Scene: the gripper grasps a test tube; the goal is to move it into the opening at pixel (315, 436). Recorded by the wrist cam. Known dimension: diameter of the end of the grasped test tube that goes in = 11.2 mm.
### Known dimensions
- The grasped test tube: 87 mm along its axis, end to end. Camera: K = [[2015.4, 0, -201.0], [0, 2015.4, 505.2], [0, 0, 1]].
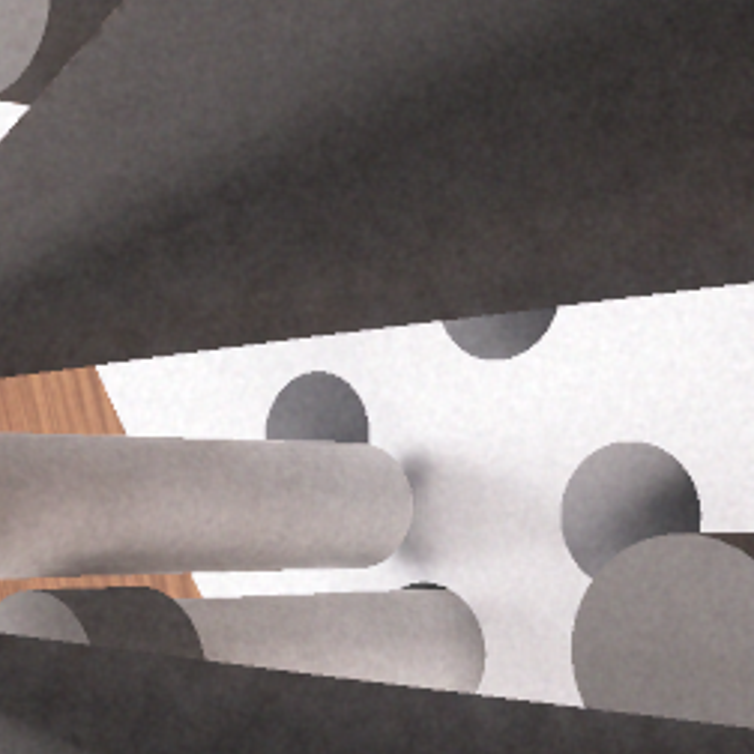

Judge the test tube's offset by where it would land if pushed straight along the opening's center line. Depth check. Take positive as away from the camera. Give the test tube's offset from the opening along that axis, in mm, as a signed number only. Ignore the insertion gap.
-9.3
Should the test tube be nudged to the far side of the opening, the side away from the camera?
Yes
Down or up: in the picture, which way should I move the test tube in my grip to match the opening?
up
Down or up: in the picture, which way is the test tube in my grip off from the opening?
down
